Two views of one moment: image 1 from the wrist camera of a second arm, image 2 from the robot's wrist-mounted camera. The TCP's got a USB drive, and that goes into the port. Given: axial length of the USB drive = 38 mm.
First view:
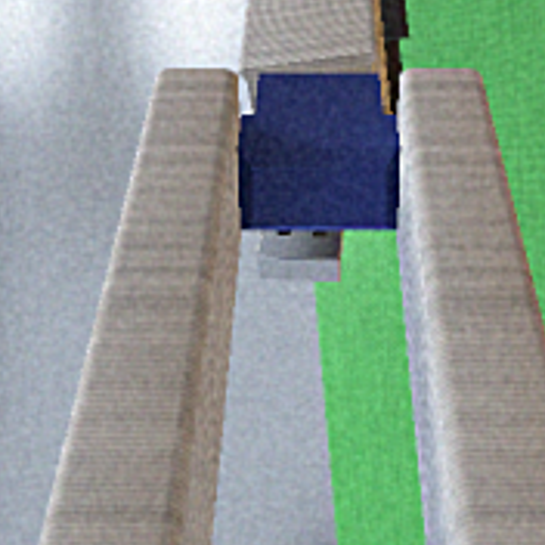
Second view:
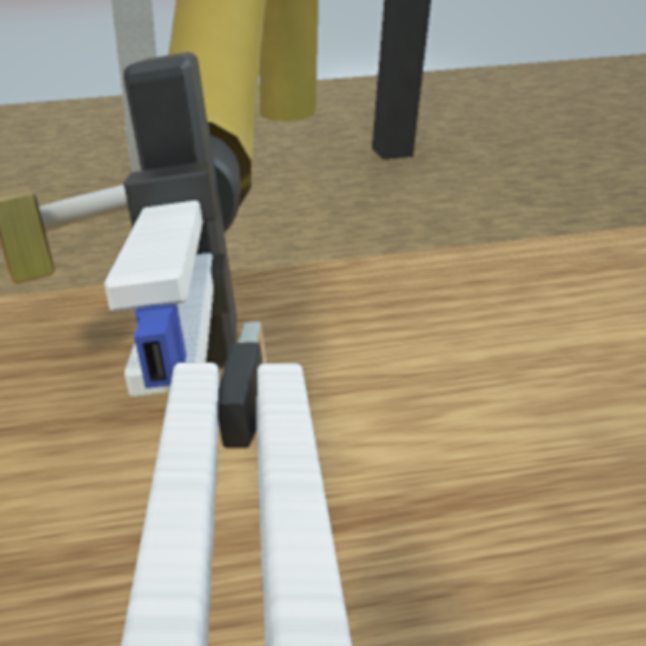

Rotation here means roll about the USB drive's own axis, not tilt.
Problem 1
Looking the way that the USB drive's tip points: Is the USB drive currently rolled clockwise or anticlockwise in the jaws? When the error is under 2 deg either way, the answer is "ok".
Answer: Anticlockwise

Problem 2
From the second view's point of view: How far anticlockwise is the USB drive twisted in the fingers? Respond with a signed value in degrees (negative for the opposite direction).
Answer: 8

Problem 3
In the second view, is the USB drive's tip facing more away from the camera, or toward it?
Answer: Away

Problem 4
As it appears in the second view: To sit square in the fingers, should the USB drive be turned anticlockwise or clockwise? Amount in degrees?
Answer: 8 deg clockwise

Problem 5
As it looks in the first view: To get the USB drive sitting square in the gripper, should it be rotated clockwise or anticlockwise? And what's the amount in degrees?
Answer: 8 deg anticlockwise
